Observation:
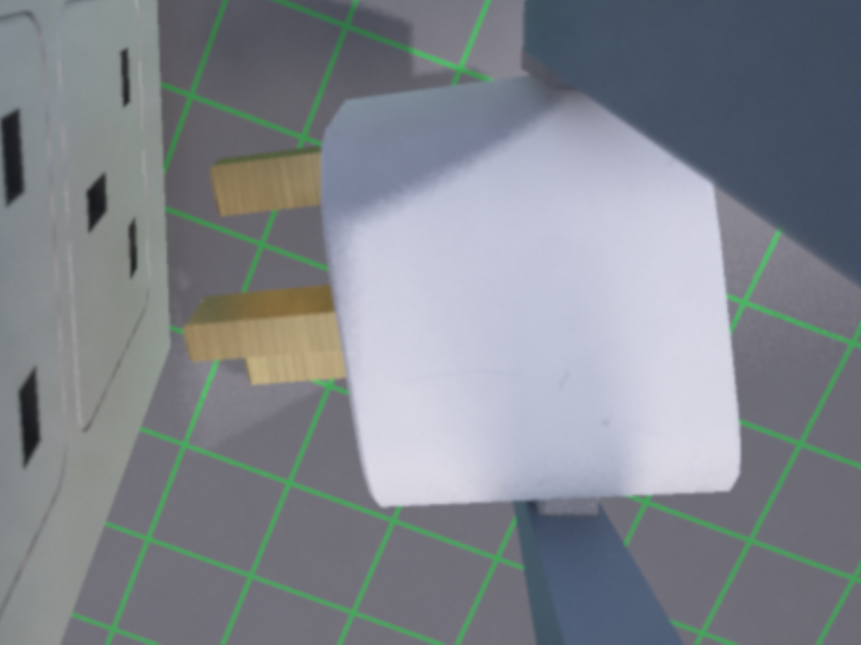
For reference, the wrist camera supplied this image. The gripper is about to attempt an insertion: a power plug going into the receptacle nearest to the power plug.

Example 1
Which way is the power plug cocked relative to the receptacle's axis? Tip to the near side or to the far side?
Far side
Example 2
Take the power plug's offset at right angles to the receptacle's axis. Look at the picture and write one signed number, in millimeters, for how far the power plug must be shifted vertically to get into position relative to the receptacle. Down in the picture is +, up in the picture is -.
-13.5 mm
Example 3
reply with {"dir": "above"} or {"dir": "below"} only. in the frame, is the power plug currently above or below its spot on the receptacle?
{"dir": "below"}
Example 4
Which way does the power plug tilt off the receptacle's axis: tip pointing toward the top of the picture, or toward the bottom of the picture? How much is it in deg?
Down, 6°
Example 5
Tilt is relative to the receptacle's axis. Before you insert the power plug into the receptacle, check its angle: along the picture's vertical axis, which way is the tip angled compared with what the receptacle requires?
Down
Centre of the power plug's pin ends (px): (212, 301)
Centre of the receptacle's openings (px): (112, 183)
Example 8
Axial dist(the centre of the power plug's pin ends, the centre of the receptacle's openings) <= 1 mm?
No
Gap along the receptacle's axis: 11.5 mm
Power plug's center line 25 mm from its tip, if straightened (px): (430, 301)
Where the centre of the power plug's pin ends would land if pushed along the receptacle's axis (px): (113, 301)
